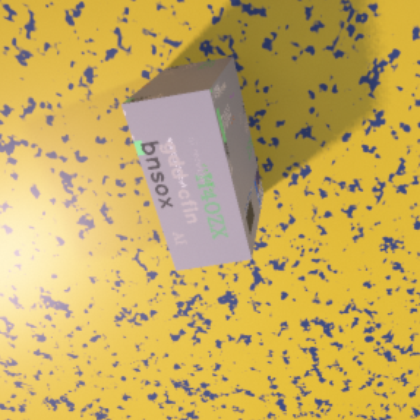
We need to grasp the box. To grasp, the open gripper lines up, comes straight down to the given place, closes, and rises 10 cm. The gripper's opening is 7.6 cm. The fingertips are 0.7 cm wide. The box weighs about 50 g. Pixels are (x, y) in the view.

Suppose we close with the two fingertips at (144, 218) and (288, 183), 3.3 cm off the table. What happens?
It's held firmly, and lifts cleanly.
